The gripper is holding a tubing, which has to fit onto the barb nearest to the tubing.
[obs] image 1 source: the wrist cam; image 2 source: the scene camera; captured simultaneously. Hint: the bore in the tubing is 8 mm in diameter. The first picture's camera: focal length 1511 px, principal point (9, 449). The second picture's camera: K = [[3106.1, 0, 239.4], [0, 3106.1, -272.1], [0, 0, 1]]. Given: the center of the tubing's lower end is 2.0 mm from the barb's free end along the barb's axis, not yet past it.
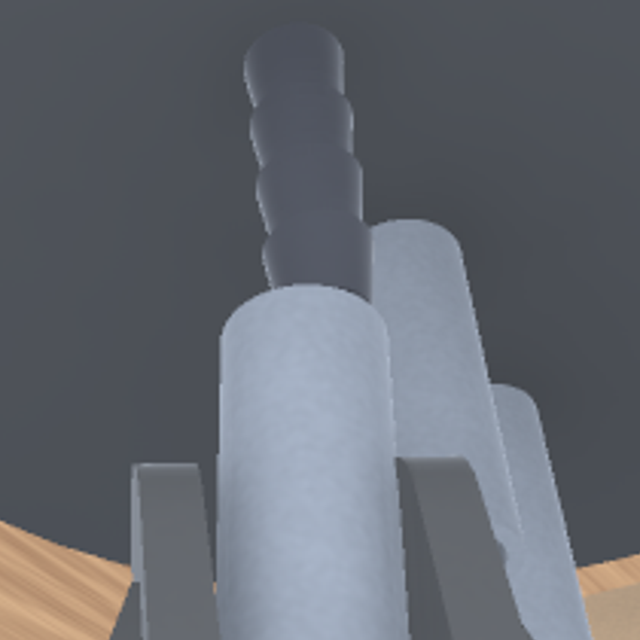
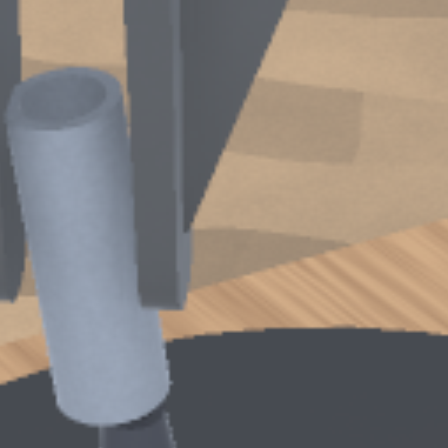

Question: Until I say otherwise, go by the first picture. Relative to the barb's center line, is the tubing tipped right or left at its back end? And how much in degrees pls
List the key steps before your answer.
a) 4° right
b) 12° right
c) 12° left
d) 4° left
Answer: Leading end at (303, 339)
20 mm back along its center line: (309, 597)
If it were straight, that would be at (334, 597)
The difference has a component of 24.3 px left
At about 17.91 px/mm, that's 24.3 / 17.91 = 1.4 mm
Its back end leans asin(1.4 / 20) = 4° that way, so its leading end points right
So: d
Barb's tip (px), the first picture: (327, 318)
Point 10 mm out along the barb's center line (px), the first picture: (342, 435)
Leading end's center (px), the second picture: (113, 392)
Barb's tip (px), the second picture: (133, 409)
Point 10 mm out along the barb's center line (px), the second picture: (125, 320)
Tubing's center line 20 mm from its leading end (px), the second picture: (81, 210)
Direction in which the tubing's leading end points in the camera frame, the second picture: [0.13, 0.91, 0.41]
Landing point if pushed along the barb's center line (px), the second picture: (115, 409)
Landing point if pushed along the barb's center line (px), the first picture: (300, 317)
